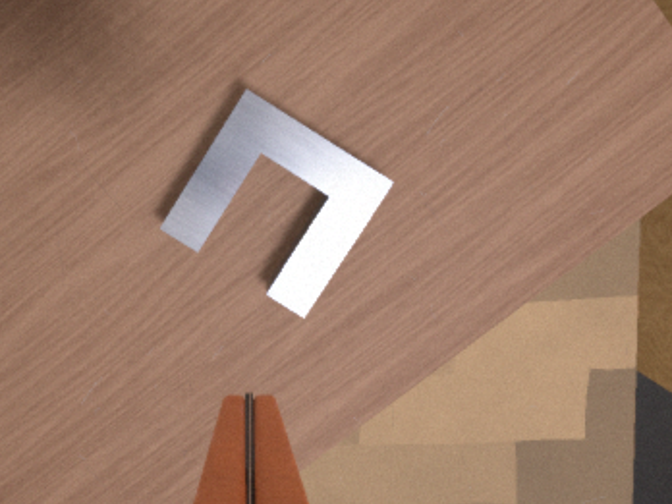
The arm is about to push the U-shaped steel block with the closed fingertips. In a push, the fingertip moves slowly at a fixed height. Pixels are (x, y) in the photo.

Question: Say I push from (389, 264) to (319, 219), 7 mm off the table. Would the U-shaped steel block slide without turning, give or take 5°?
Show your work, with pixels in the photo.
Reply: In the photo, it goes mostly left.
The center of mass is at (281, 193).
The push's line passes through the center of mass.
Pushing left, through the center of mass, slides it with almost no turn.
Answer: Yes.
